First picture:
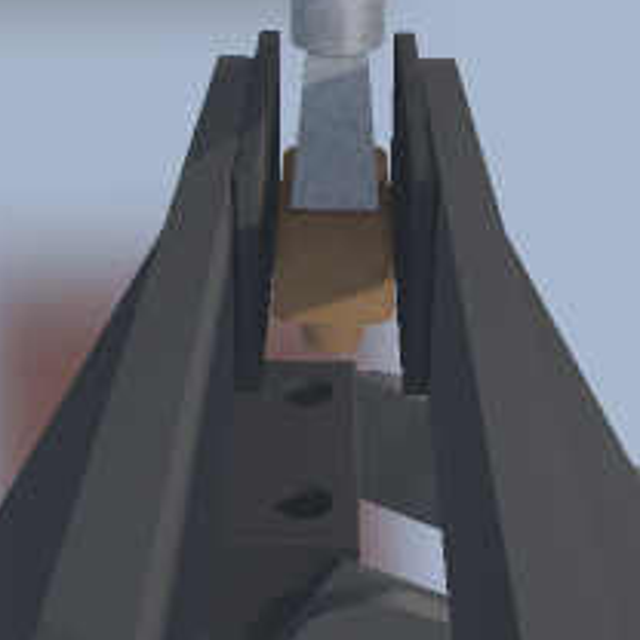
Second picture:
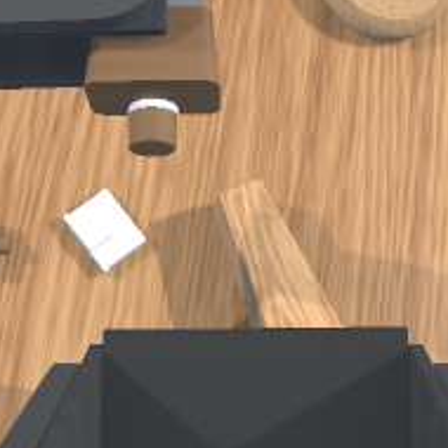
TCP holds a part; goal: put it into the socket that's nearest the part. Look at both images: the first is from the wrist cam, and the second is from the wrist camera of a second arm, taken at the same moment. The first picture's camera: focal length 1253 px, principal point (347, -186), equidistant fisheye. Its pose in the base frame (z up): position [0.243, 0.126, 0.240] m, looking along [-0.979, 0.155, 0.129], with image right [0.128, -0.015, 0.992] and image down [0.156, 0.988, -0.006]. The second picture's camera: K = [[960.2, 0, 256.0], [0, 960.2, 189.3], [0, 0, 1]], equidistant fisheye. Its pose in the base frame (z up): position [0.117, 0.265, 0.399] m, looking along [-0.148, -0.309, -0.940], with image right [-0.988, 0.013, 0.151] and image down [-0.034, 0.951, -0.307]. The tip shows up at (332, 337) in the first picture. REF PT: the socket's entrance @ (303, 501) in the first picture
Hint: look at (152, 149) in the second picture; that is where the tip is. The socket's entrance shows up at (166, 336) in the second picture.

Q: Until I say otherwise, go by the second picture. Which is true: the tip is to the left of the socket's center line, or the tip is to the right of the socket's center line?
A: Left

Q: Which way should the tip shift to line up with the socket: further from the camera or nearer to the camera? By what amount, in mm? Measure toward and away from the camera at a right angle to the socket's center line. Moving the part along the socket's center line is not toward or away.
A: 3 mm further

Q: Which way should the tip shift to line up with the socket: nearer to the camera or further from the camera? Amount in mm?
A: 3 mm further
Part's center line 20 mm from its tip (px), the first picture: (334, 195)
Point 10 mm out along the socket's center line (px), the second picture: (166, 273)
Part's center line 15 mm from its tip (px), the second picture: (154, 63)
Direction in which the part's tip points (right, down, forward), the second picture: [0.01, 0.95, -0.31]
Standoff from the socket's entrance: 29 mm
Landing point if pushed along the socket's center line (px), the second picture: (149, 332)
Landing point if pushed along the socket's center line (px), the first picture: (330, 512)

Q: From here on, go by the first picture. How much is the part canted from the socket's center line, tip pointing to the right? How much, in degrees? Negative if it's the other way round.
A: 0
